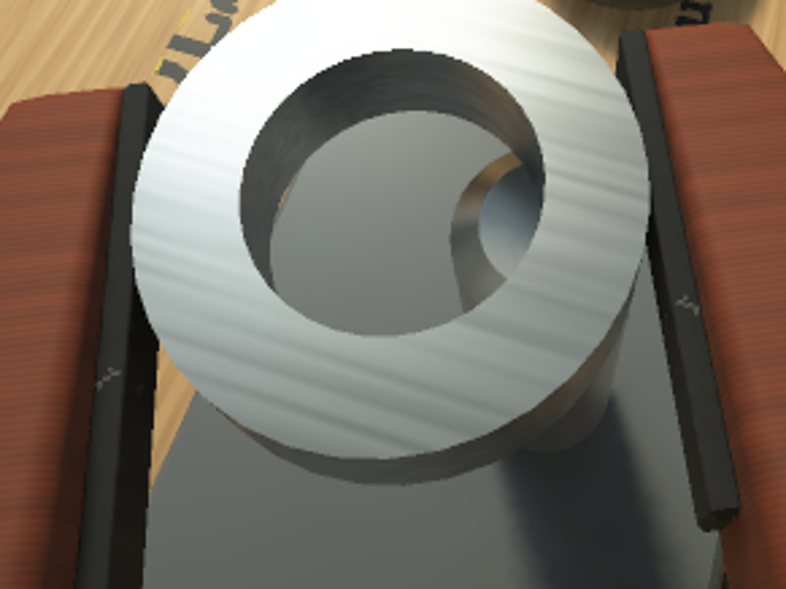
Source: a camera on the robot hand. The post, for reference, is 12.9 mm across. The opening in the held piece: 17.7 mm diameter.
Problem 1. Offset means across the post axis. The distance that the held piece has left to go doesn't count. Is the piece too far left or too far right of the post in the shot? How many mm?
Left, 9 mm

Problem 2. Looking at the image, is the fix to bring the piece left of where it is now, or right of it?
The fix is to bring it right.

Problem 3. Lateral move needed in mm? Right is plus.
9 mm
